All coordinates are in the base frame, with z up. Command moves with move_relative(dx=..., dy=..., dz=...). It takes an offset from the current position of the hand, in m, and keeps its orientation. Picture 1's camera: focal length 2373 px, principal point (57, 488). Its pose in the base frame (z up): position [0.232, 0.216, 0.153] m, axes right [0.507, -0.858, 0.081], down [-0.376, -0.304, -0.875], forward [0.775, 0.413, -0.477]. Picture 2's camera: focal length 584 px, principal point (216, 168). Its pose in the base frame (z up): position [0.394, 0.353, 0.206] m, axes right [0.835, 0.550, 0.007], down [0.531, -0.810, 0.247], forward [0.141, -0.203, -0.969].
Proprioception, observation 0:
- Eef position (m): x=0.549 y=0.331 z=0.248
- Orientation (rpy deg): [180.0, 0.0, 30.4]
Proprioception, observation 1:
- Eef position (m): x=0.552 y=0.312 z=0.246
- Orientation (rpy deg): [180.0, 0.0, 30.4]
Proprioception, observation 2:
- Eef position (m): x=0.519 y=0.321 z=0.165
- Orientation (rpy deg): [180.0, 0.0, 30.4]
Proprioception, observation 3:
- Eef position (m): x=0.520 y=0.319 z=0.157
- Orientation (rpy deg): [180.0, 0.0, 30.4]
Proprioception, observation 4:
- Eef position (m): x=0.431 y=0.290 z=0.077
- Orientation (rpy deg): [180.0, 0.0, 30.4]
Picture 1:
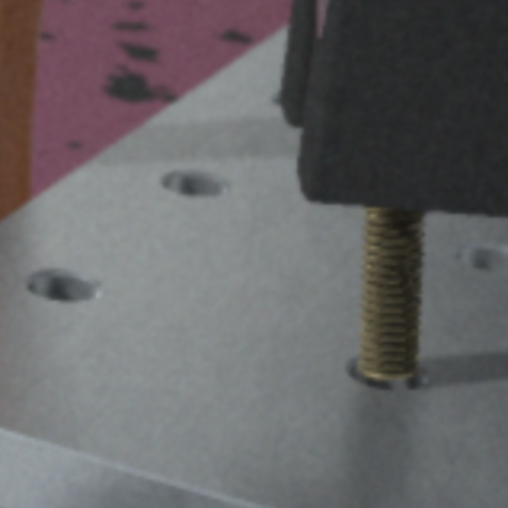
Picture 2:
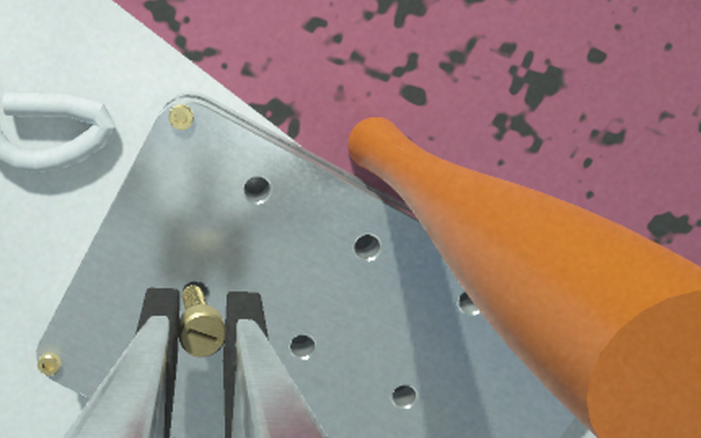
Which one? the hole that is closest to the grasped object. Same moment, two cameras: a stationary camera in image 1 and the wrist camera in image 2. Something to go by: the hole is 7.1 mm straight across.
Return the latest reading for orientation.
[180.0, 0.0, 30.4]
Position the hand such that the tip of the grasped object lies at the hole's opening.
move_relative(dx=0.001, dy=0.000, dz=-0.001)
